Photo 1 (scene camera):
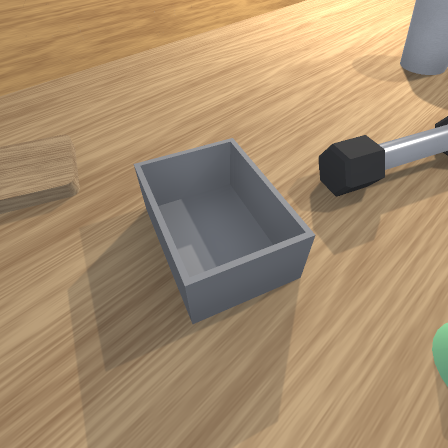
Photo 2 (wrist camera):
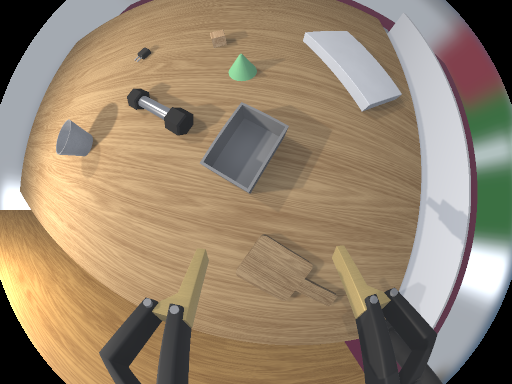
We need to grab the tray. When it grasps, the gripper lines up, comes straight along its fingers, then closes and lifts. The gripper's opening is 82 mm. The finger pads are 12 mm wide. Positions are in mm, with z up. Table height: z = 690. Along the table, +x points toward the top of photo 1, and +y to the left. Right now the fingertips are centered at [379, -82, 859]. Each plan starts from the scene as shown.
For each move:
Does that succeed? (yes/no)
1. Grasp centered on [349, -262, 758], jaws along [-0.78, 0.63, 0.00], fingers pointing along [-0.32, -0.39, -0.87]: no
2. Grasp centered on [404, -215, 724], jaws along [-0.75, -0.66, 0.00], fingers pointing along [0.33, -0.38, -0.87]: no
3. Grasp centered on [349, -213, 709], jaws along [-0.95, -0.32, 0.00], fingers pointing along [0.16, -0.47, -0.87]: no
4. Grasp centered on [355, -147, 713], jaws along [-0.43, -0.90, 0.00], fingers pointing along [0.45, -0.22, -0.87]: yes
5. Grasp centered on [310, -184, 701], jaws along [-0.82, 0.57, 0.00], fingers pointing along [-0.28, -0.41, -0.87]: yes
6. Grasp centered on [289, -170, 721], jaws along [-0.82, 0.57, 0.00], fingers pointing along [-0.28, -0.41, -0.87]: yes
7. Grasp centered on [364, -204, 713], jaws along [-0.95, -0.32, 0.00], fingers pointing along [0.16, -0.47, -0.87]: yes
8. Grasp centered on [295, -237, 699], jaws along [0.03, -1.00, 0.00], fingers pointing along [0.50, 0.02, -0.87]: no
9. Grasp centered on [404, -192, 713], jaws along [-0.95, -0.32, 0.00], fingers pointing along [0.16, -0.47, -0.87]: yes
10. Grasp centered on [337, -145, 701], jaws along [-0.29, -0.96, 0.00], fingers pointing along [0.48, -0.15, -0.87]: yes
